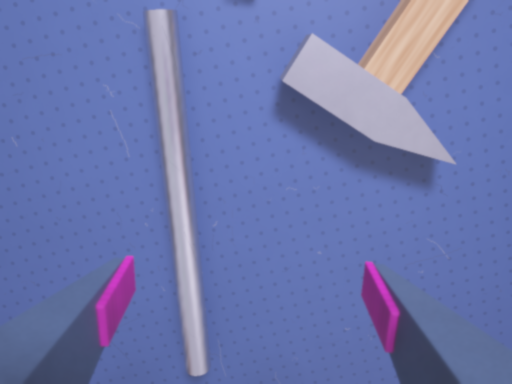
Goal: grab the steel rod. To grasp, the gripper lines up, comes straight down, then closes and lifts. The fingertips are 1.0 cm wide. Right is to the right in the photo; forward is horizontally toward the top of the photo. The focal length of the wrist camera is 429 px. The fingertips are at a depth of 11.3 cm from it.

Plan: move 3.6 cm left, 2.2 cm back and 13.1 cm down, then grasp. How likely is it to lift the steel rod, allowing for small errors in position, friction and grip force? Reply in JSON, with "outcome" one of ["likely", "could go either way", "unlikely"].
{"outcome": "likely"}

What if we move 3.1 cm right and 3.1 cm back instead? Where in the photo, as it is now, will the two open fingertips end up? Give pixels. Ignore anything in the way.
(254, 367) and (463, 372)
